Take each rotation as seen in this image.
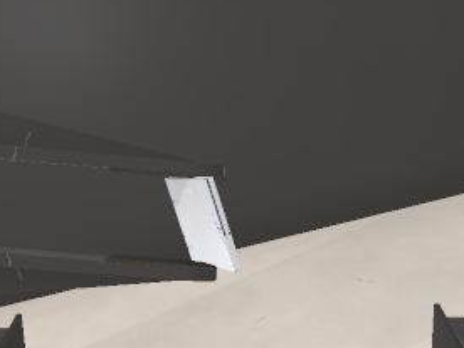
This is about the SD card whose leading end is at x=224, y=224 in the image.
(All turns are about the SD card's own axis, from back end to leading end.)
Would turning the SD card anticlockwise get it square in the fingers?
No
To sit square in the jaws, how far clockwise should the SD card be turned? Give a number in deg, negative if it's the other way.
+23
